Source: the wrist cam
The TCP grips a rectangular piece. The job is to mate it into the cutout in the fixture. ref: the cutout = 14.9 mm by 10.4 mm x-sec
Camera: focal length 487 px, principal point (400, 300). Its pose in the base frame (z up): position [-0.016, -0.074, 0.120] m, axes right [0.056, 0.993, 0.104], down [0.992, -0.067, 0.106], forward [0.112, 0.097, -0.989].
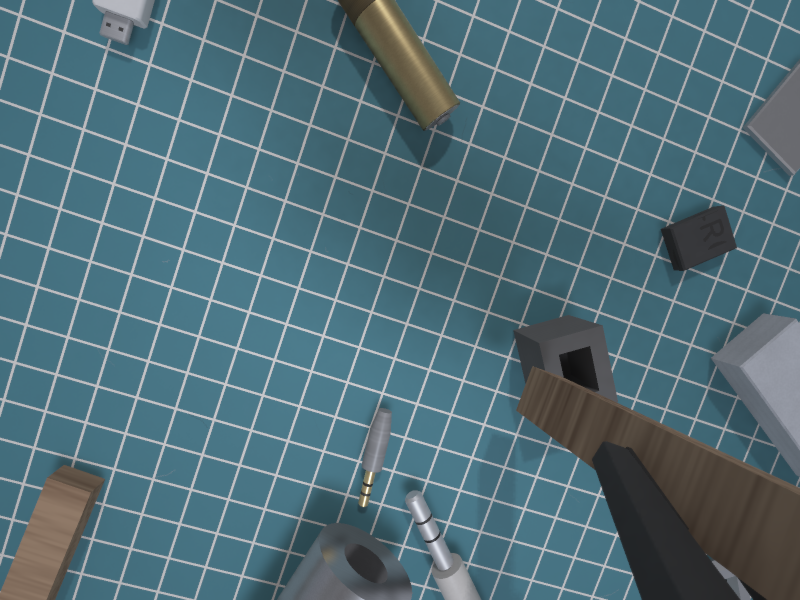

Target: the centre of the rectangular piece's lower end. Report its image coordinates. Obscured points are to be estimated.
(538, 393)
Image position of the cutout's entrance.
(579, 372)
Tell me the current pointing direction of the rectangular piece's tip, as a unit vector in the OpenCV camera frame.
[-0.15, -0.07, 0.99]
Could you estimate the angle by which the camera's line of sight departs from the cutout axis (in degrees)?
30°
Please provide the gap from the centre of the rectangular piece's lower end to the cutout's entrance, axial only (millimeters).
8 mm
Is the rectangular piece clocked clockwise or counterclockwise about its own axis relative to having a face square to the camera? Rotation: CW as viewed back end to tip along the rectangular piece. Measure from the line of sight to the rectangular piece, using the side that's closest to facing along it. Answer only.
counterclockwise
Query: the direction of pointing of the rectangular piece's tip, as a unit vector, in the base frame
[0.03, -0.05, -1.00]
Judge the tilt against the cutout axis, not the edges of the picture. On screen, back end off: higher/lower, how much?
Higher, 2°
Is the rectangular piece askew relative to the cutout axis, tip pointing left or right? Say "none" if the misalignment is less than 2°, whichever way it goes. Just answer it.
left
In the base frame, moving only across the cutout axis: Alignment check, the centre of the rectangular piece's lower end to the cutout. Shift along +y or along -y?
+y
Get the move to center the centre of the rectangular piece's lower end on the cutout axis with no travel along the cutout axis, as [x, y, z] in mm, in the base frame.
[-2.6, 16.5, 0.0]
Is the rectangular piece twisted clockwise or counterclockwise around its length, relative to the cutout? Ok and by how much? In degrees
clockwise, 35°
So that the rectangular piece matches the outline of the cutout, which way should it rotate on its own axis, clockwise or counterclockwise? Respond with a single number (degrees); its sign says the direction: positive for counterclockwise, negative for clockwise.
35
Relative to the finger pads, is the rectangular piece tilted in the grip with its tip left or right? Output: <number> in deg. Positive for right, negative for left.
-3
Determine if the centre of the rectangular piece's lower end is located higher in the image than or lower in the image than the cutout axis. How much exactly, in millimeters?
lower, 4 mm
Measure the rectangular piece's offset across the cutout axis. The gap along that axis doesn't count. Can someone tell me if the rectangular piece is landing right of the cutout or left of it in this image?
It's landing left of it.
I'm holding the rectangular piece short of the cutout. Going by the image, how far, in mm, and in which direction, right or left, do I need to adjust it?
16 mm, right
